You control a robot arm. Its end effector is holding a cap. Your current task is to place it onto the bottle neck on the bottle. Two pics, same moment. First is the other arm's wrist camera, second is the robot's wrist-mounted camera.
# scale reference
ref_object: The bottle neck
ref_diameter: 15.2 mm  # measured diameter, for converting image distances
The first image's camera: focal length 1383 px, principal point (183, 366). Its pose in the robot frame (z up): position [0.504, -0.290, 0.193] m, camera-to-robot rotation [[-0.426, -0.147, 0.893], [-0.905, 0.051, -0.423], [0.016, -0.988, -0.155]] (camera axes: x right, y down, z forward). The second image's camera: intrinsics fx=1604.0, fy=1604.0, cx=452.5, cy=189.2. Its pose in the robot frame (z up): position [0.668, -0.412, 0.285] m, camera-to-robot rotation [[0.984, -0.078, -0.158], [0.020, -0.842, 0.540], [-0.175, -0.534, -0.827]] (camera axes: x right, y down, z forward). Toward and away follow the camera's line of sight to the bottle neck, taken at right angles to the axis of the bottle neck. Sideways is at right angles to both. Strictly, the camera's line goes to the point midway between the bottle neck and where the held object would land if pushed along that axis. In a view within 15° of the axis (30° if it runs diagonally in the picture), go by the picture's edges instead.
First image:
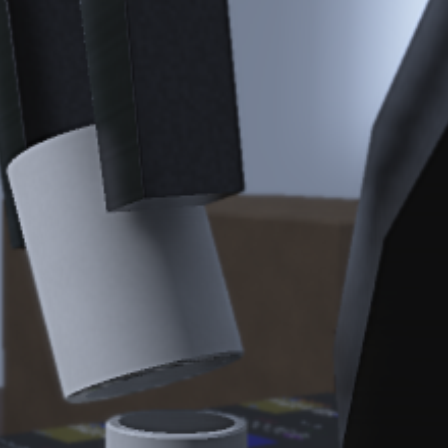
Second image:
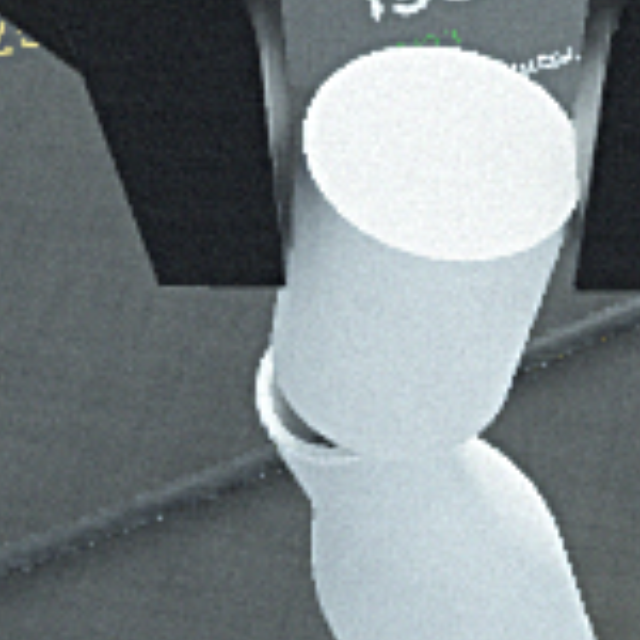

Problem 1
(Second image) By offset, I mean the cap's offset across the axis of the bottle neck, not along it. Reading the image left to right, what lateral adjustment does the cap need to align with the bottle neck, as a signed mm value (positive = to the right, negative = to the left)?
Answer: -4.9 mm

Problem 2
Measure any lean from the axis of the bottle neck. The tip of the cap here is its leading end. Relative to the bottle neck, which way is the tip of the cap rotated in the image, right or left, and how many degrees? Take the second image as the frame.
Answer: Left, 21 degrees

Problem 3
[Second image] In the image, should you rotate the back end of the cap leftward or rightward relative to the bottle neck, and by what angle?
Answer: Leftward, 21°
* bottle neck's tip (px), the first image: (176, 421)
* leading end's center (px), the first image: (155, 379)
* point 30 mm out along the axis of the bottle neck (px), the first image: (181, 136)
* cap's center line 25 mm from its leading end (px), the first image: (99, 163)
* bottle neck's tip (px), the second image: (339, 380)
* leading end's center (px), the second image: (391, 355)
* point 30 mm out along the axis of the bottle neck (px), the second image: (239, 195)
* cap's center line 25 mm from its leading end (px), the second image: (442, 160)
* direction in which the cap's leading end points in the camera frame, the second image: [-0.18, 0.64, 0.75]
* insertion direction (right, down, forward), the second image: [0.18, 0.53, 0.83]
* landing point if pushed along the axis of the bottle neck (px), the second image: (400, 374)
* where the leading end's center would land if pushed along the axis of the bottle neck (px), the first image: (154, 412)
